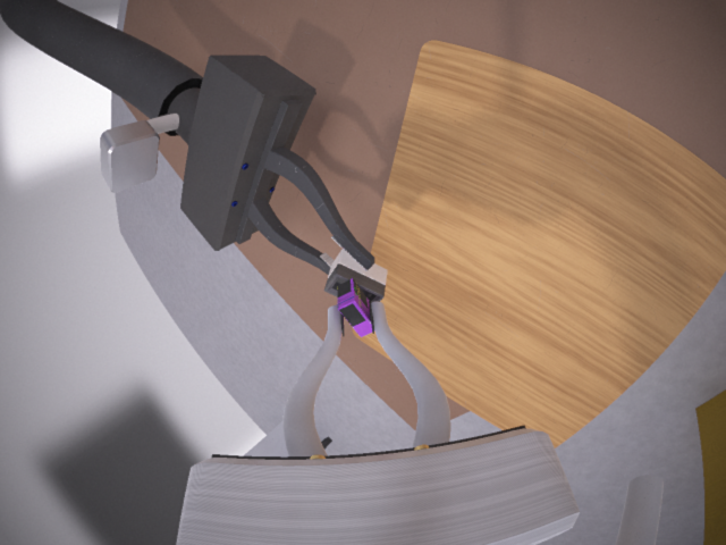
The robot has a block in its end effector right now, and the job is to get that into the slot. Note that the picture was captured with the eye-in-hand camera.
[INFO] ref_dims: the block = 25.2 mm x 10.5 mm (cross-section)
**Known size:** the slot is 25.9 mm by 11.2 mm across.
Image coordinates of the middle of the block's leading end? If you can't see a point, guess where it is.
[355, 296]
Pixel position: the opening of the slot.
[353, 294]
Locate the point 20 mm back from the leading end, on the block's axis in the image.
[357, 318]
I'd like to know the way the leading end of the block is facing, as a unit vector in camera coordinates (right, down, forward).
[-0.07, -0.55, 0.83]
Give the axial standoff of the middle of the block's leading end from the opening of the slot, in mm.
3.7 mm
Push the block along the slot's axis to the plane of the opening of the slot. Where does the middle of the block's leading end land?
[356, 291]
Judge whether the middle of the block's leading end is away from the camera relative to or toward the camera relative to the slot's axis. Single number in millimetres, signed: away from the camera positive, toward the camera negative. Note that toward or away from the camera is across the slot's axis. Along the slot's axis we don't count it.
-2.9
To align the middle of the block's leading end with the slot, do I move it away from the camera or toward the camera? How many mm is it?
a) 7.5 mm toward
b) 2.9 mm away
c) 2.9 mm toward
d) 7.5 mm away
b
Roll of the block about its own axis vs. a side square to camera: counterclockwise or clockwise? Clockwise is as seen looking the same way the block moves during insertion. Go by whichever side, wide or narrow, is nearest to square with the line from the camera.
counterclockwise
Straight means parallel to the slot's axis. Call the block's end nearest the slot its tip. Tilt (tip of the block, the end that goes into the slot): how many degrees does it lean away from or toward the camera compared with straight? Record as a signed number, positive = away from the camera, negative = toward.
13.3°
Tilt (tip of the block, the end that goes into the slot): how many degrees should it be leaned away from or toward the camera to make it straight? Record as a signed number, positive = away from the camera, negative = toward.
-13.3°
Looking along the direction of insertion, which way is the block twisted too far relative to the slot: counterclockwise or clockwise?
clockwise
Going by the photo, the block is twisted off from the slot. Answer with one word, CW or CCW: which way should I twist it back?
CCW
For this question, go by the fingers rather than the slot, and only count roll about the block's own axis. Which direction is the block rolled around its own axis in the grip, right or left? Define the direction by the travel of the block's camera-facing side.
left
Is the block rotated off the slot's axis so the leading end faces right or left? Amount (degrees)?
left, 10.4°
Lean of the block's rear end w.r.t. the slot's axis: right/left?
right
